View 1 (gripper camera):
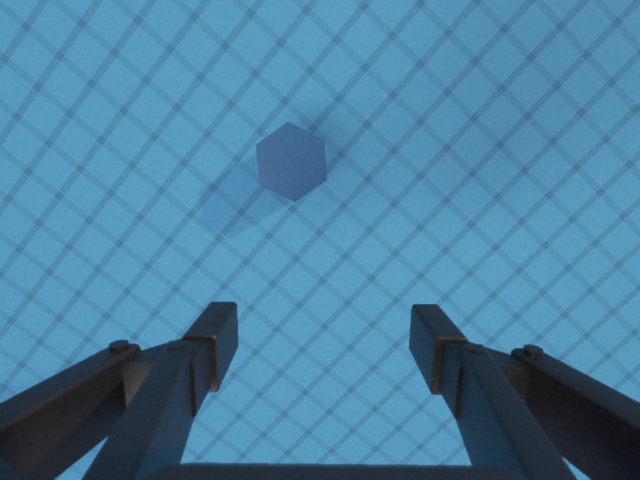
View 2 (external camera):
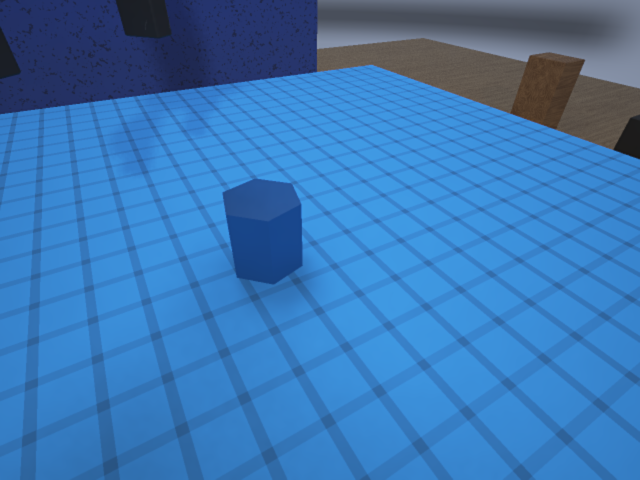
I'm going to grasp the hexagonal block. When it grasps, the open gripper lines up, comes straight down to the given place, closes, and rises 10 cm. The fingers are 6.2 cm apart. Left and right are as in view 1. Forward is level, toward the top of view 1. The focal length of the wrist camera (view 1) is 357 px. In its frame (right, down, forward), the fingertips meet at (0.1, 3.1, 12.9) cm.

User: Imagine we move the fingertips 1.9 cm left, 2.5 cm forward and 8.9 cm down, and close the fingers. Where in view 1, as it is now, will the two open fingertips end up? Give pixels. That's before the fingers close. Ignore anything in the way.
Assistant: (237, 221) and (342, 222)

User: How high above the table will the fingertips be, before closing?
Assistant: 0.9 cm

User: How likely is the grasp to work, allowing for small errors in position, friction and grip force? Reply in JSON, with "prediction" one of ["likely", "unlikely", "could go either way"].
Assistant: {"prediction": "unlikely"}

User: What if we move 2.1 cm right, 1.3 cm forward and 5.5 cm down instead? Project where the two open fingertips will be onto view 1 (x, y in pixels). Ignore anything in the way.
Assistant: (302, 254) and (425, 256)

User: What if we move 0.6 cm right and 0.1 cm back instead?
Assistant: (255, 327) and (426, 329)

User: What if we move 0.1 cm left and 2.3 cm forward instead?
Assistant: (231, 263) and (409, 265)

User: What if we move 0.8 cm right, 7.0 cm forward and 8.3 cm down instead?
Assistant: (280, 142) and (392, 144)

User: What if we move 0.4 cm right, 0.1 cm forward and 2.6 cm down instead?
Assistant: (261, 296) and (404, 298)

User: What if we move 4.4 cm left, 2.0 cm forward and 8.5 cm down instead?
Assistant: (192, 230) and (299, 232)
